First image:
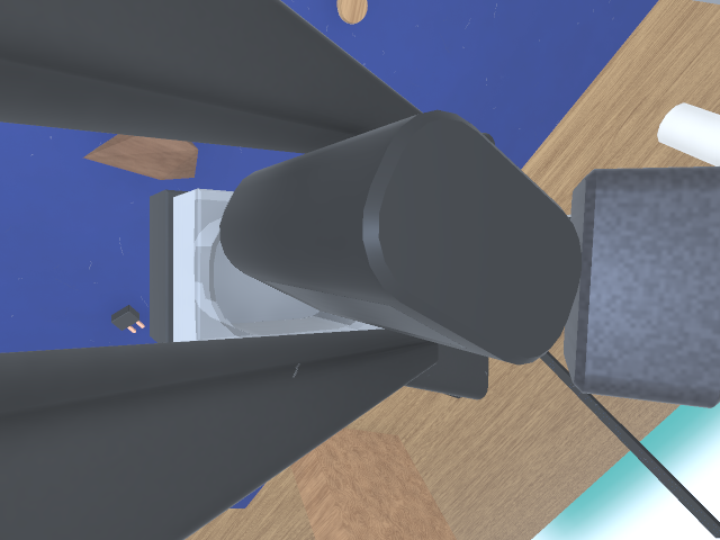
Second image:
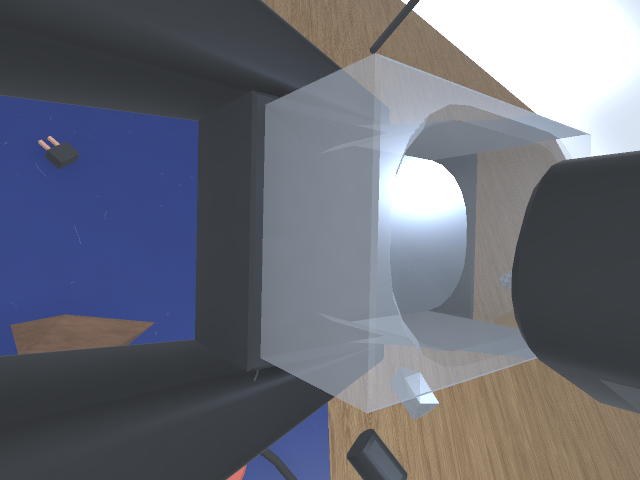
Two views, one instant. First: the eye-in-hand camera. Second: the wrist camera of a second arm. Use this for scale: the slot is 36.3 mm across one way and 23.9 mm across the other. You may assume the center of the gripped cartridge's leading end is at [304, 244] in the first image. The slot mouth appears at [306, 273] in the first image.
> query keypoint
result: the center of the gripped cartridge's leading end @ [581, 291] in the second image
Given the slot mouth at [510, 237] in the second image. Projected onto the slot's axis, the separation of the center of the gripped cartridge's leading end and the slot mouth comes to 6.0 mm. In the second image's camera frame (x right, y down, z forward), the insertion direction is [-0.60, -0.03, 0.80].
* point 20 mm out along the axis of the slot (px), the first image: [362, 279]
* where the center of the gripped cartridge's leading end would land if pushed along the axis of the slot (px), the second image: [525, 285]
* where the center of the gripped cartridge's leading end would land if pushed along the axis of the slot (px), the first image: [290, 244]
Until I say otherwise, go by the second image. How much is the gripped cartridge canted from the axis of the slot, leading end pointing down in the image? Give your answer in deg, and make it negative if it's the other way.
1
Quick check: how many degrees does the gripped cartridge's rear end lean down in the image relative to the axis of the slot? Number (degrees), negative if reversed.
-1
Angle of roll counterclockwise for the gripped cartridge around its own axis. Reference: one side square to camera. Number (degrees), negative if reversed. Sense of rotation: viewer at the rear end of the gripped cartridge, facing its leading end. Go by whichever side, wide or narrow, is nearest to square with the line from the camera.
-20
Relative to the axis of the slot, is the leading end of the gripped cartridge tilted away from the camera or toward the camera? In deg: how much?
1° toward
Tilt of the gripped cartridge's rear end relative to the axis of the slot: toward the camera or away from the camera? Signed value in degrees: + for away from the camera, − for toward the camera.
1
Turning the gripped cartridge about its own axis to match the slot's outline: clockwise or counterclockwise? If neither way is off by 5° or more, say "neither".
counterclockwise
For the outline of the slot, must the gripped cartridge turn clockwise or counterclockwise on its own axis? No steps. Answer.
counterclockwise
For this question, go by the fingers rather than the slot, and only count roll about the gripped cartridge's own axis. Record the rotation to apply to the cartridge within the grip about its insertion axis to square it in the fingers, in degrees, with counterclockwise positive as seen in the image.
+26°
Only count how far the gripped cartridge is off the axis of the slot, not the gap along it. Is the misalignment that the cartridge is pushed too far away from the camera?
Yes
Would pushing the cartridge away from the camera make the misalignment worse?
Yes
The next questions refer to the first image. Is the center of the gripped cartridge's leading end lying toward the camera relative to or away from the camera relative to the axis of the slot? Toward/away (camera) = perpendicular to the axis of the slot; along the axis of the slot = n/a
toward
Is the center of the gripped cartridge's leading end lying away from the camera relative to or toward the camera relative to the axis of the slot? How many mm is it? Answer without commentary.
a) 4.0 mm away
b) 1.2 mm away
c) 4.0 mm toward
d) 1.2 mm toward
c
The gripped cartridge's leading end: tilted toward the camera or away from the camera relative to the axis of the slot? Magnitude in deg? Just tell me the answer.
1° away
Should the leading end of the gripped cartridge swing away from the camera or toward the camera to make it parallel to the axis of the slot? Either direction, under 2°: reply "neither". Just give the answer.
neither
